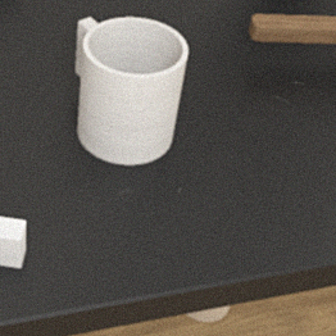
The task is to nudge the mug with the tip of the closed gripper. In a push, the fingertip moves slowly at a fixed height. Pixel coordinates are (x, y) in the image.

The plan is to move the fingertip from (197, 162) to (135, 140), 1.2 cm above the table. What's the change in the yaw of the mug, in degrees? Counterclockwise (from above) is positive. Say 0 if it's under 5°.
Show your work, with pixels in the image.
In the image, it goes mostly left.
The center of mass is at (124, 93). Projected to the push's height, it's at (121, 116).
The push's line passes below the center of mass.
Pushing left, below the center of mass, turns it clockwise.
Answer: -21
